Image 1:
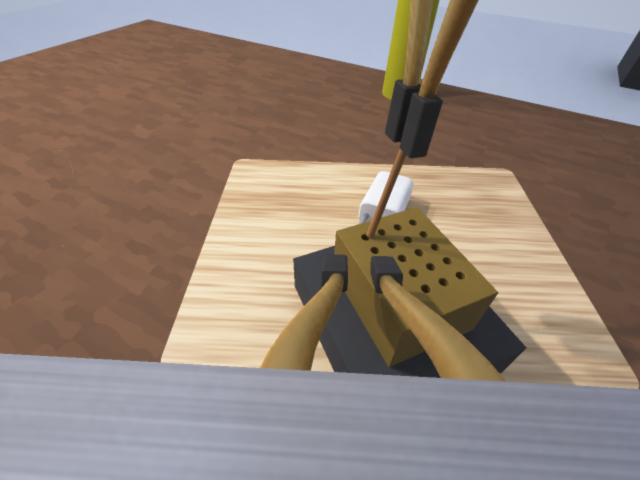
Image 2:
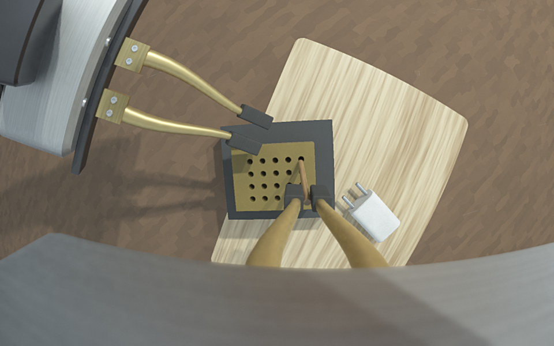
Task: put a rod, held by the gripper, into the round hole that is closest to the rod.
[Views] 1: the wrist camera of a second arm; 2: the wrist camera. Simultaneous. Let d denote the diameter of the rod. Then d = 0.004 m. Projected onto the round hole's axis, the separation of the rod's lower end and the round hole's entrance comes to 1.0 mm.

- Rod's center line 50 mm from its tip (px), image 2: (305, 191)
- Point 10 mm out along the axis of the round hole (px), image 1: (368, 223)
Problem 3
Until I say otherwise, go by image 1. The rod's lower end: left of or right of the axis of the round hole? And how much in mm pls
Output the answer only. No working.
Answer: Right, 2 mm
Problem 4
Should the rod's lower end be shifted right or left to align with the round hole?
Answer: Left
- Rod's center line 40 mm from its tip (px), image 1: (396, 167)
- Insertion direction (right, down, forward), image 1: [-0.02, 0.69, 0.72]
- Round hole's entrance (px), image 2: (301, 159)
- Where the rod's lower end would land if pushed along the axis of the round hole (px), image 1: (369, 236)
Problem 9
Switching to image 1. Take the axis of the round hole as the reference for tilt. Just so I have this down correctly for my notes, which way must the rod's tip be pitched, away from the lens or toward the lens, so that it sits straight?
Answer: Away
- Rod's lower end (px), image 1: (370, 235)
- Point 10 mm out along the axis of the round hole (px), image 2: (301, 160)
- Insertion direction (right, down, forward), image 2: [0.10, -0.15, 0.98]
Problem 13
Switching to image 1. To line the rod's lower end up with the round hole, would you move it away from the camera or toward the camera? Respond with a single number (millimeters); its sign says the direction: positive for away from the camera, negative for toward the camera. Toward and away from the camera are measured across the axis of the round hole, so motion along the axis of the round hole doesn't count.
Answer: -1
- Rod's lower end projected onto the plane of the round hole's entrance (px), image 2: (300, 162)
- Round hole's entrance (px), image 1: (365, 237)
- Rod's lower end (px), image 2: (300, 162)
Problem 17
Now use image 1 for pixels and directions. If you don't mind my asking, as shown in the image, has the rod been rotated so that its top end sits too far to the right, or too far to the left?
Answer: Its top end sits 9.6° too far to the right.
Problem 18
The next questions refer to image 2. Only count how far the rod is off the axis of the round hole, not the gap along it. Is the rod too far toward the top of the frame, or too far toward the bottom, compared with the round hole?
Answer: Too far toward the bottom
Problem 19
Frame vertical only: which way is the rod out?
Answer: Toward the bottom
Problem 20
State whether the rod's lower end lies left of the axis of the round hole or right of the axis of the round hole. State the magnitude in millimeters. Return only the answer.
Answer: 0 mm
